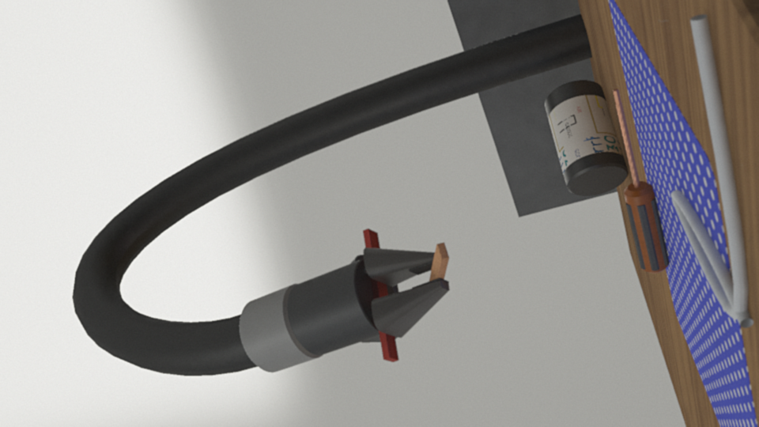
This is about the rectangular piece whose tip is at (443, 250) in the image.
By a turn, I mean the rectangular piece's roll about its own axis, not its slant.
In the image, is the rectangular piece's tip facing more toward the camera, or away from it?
Toward
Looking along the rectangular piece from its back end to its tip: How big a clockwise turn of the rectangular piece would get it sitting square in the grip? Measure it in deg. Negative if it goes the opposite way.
-6
